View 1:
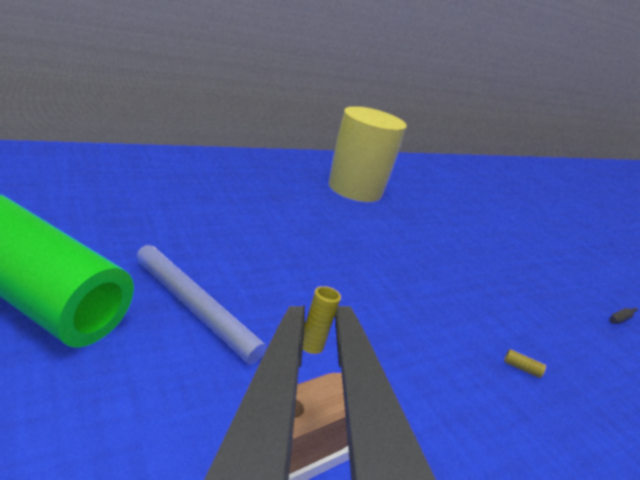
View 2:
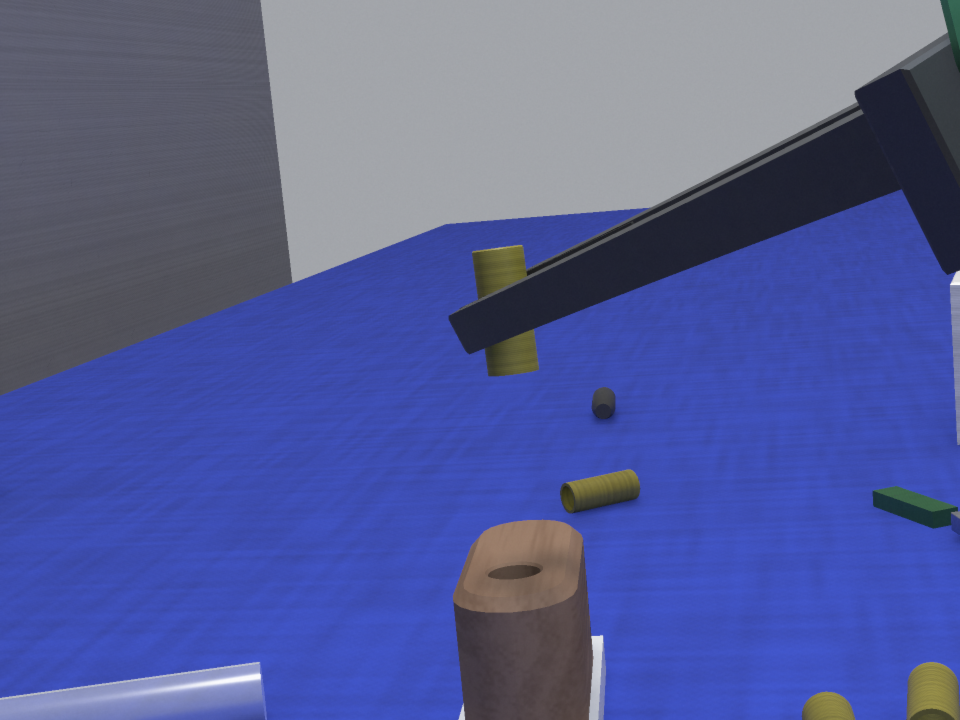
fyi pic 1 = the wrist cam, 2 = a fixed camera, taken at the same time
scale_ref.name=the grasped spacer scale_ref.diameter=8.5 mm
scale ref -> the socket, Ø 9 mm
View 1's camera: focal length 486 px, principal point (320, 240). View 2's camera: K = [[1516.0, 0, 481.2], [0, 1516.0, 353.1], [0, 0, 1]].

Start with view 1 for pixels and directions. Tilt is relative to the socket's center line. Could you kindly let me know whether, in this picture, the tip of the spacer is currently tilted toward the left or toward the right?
The tip is tilted toward the left.
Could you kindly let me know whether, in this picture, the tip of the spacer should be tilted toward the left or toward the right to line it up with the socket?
The tip should be tilted toward the right.
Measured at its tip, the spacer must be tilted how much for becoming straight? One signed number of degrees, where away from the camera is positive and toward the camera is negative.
+5°
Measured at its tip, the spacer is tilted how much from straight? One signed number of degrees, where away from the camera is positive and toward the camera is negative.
-5°
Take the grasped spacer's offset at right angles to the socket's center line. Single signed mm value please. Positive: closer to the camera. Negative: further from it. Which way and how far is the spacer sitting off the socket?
4
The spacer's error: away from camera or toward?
Toward the camera.
